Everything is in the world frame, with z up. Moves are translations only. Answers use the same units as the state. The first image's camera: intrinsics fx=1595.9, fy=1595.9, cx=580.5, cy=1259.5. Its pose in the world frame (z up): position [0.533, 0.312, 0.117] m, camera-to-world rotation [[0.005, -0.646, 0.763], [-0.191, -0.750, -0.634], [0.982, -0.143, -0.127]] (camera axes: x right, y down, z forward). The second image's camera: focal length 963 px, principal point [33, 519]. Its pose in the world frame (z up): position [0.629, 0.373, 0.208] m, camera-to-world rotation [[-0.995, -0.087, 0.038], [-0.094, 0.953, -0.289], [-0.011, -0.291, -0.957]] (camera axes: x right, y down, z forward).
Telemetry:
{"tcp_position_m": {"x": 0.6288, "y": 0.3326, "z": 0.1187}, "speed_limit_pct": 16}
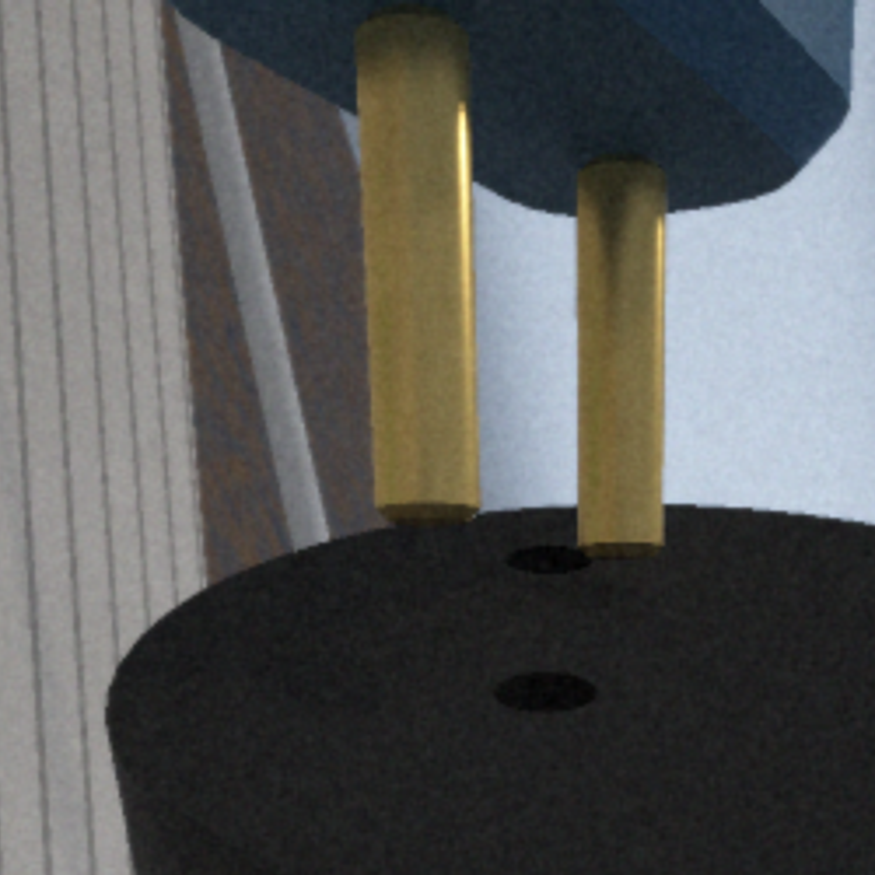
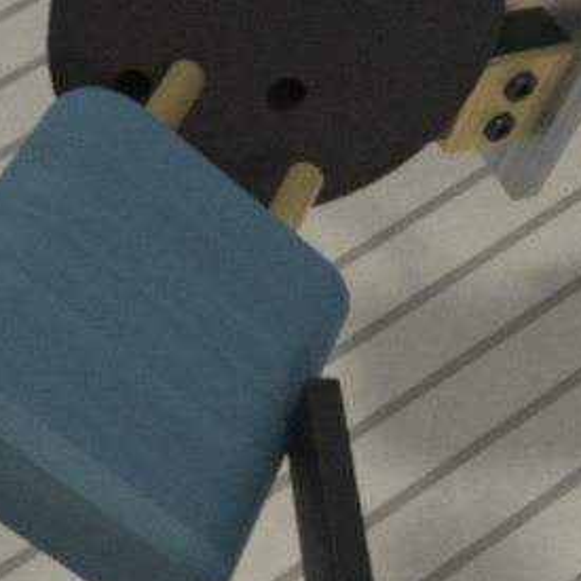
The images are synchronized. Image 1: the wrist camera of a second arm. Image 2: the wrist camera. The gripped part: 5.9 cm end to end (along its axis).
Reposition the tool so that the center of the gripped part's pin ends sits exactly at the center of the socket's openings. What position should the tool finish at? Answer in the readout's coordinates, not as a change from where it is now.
{"x": 0.6338, "y": 0.3274, "z": 0.1181}
